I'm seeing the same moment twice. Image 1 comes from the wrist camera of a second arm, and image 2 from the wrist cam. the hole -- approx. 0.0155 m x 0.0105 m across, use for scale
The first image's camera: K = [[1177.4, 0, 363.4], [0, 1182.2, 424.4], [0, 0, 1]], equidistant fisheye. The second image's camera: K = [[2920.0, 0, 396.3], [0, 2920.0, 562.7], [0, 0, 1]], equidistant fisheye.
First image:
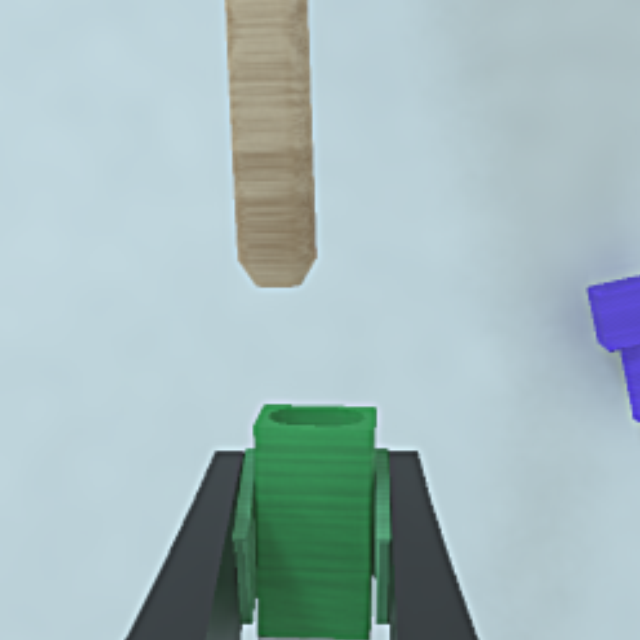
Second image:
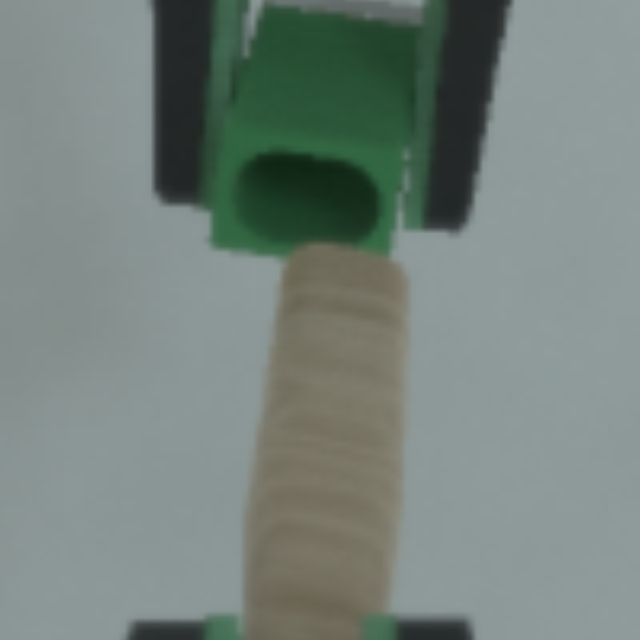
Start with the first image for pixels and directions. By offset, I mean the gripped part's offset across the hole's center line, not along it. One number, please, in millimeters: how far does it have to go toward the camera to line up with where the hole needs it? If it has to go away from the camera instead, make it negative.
-3 mm
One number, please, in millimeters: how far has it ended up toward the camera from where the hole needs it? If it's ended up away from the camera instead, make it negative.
+3 mm
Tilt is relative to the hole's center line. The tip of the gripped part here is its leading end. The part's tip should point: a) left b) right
a
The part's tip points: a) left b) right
b
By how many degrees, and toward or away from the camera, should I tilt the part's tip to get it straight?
5.4 degrees, toward the camera.
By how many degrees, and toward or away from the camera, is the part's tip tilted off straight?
5.4 degrees, away from the camera.
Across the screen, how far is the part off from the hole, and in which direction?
6 mm to the left
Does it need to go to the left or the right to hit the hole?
right
